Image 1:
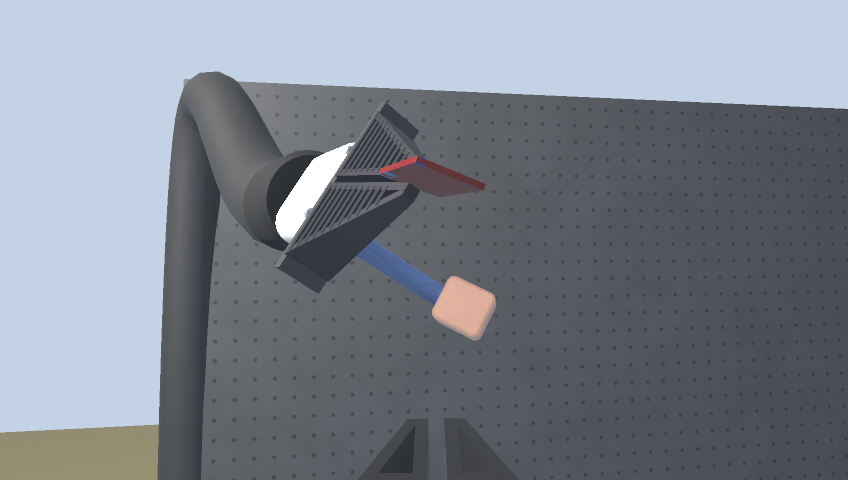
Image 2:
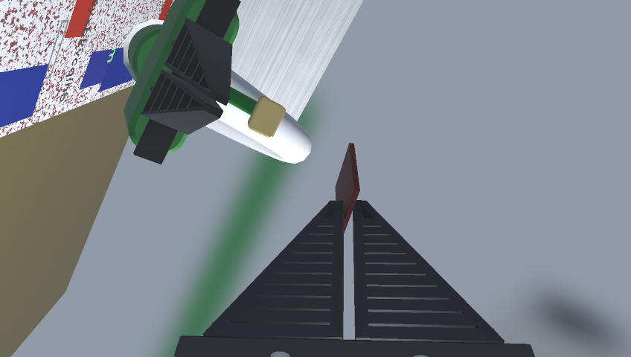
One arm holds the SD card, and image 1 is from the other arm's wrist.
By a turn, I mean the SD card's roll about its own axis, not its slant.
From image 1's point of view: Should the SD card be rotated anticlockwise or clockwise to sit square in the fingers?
Clockwise

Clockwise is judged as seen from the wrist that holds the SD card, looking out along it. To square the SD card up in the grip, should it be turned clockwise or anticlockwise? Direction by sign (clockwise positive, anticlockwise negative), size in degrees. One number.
-15.7

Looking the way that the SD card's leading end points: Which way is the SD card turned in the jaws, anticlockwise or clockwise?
Clockwise

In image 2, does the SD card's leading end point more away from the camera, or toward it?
Away

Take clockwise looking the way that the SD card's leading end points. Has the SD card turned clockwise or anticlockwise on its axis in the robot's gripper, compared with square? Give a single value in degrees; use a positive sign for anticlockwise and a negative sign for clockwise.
-15.7

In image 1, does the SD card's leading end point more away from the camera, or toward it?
Toward
